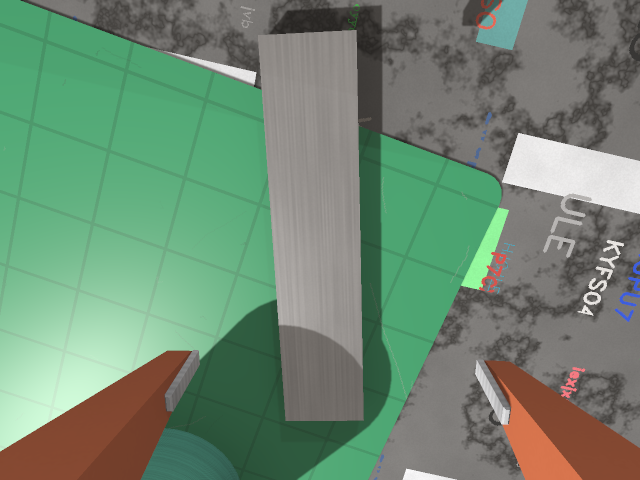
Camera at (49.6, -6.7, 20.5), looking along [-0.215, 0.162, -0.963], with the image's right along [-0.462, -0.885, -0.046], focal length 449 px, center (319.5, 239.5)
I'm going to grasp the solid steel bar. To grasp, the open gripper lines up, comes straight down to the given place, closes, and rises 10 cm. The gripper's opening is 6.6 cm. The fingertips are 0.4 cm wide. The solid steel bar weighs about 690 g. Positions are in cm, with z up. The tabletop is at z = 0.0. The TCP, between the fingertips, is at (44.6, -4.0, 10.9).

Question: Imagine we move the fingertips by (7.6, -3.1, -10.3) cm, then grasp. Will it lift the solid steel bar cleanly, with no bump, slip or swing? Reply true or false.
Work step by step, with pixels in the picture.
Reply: Open fingertips: (243, 53) and (403, 53)
Their height above the table: 0.6 cm
Way in: clear.
The fingers overlap it by 0.6 cm from their tips.
Width at the pads: 3.8 cm
Once gripped, the pads press on it head-on.
Weight: about 690 g
Center of mass: (317, 245), 8.3 cm horizontally from the middle of where it's gripped
That's more twist than the pads can resist.
Answer: false

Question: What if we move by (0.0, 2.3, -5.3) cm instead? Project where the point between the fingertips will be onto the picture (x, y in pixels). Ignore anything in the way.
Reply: (279, 310)

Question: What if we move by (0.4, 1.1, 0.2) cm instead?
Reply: (288, 371)
